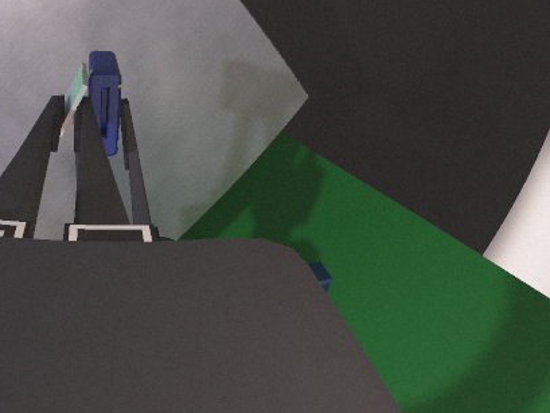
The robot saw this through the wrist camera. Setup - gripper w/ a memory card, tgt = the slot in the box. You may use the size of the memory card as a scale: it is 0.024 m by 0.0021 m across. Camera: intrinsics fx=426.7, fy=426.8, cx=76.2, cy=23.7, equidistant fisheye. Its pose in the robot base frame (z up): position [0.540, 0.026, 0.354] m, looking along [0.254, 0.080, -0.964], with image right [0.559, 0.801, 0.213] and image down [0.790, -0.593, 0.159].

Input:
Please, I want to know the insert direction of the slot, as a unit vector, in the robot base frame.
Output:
[0.15, 0.19, -0.97]

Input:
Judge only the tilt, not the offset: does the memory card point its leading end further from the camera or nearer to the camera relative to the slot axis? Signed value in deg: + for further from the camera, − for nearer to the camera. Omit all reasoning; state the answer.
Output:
-2

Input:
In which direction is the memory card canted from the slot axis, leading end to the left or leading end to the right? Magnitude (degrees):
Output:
left, 1 degree

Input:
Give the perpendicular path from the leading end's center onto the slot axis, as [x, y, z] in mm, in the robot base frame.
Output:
[20.0, 3.5, 3.7]

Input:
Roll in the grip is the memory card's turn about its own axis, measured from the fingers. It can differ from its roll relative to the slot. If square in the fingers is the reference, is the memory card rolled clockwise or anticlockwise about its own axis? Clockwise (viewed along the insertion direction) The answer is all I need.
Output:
clockwise

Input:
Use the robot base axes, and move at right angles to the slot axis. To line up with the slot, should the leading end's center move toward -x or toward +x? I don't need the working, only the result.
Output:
+x

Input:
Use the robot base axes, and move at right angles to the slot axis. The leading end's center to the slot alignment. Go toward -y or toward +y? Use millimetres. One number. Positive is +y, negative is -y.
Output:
+3.5

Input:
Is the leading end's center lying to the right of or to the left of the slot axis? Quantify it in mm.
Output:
left, 14.6 mm

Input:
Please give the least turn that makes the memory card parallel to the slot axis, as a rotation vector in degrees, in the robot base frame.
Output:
[0, -2, 0]

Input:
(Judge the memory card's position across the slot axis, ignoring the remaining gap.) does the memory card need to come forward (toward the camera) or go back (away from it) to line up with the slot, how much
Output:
back, 14.6 mm

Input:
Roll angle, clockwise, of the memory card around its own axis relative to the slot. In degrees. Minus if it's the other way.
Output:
+25

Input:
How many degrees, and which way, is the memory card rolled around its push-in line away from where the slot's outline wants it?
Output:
25° clockwise.
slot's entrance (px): (104, 113)
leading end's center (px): (72, 85)
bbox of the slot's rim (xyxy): [100, 88, 108, 138]
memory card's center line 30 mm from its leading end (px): (71, 110)
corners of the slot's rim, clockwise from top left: (102, 88), (108, 88), (106, 138), (100, 137)
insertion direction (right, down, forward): [0.03, -0.15, 0.99]
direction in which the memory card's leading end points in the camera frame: [0.00, -0.18, 0.98]
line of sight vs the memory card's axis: 19 degrees
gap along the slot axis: 2.7 mm
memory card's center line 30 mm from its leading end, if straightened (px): (69, 108)
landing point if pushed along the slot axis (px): (72, 84)
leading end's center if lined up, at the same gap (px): (104, 115)
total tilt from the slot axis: 2 degrees
